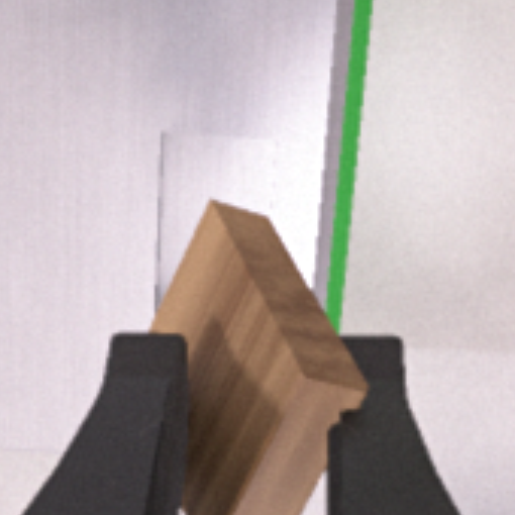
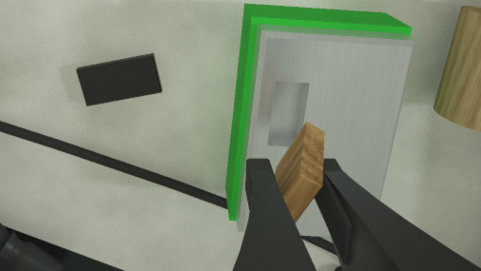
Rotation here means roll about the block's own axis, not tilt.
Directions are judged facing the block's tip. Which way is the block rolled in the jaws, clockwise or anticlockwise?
Anticlockwise

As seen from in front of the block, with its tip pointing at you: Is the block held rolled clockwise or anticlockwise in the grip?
Anticlockwise

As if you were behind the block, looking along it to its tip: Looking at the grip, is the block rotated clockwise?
Yes

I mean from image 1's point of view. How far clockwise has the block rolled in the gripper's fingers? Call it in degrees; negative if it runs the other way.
26
